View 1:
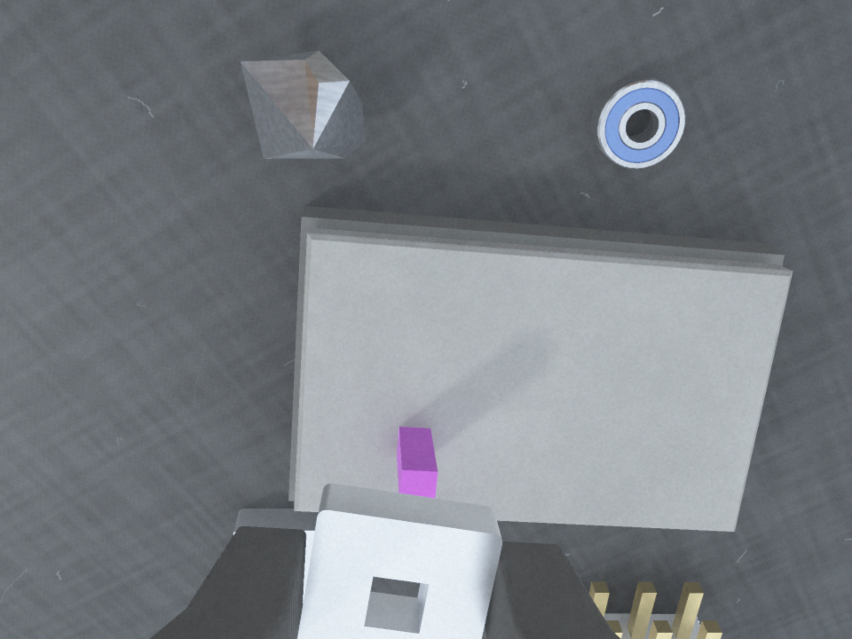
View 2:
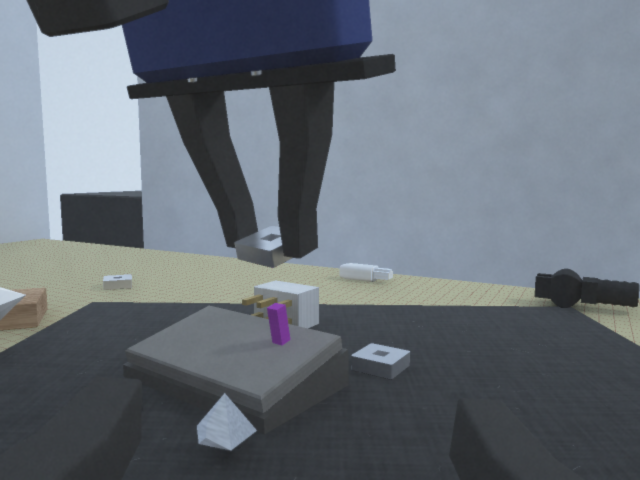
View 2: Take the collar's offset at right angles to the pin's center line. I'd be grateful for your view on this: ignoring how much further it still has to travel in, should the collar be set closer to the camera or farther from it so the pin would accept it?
farther
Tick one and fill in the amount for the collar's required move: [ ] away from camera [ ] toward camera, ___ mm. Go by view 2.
Away from camera, 4.0 mm
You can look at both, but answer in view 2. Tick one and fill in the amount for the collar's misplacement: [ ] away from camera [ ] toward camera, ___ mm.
Toward camera, 4.0 mm
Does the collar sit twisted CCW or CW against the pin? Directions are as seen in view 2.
It sits twisted 5° CW.
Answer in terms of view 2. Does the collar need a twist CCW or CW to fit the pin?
It needs a 5° twist CCW.
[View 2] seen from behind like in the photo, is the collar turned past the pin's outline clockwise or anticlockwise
clockwise
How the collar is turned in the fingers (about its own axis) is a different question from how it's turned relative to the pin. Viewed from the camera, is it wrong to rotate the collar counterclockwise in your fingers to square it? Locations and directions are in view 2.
No
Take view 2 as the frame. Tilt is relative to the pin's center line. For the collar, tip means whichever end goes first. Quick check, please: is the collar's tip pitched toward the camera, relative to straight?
No
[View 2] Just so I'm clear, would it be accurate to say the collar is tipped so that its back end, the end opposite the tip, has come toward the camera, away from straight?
Yes
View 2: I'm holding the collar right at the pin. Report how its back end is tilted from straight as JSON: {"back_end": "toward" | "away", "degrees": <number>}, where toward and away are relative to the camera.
{"back_end": "toward", "degrees": 3}
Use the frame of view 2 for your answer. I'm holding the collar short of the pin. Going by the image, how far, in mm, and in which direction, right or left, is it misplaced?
2.4 mm, right
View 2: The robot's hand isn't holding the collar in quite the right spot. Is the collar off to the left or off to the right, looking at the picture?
It's off to the right.
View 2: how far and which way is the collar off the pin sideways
2.4 mm right
